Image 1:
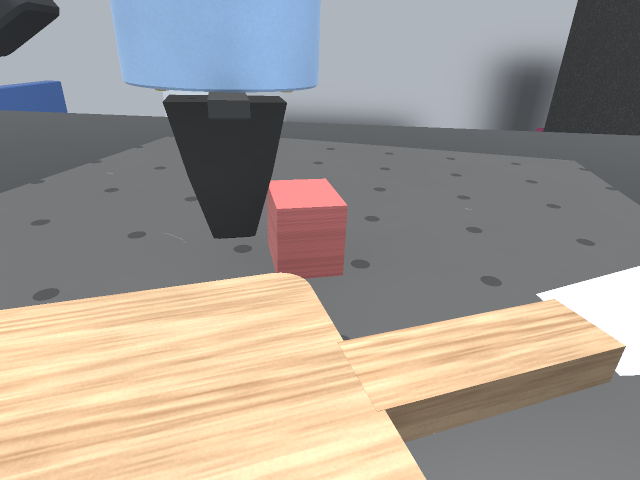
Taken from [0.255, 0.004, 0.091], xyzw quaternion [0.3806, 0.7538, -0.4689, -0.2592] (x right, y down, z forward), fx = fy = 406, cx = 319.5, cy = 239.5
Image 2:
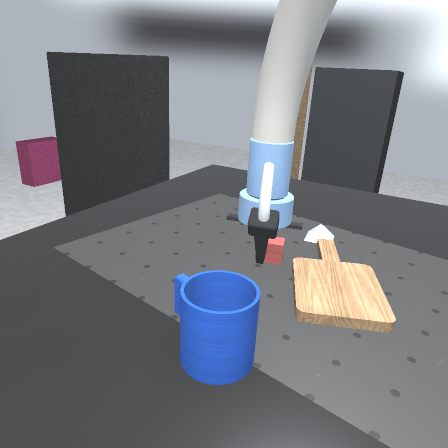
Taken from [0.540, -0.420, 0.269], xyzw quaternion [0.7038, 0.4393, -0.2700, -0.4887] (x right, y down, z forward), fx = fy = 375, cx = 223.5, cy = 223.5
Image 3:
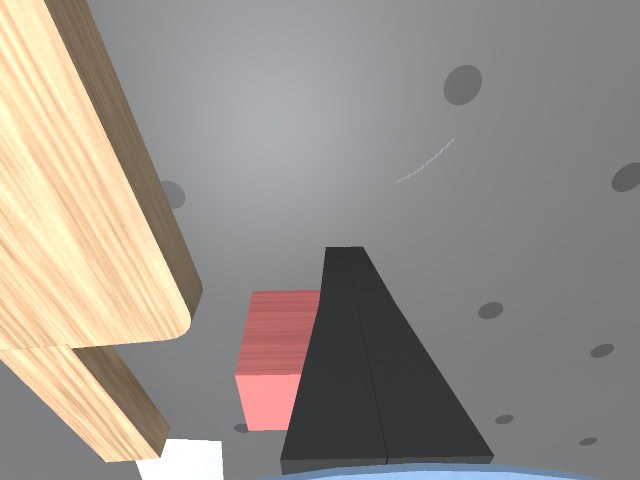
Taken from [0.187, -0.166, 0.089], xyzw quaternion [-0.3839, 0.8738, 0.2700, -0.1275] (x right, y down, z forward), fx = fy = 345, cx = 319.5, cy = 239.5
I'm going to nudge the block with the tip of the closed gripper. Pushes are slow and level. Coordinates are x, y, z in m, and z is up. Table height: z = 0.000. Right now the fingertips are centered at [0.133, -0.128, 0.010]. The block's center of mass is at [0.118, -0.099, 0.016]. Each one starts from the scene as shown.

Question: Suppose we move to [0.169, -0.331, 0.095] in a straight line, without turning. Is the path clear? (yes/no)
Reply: yes

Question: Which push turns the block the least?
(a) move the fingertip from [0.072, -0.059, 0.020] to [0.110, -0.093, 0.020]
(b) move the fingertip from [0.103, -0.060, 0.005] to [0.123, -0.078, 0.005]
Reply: (a)

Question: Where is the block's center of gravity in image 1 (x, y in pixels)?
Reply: [303, 226]
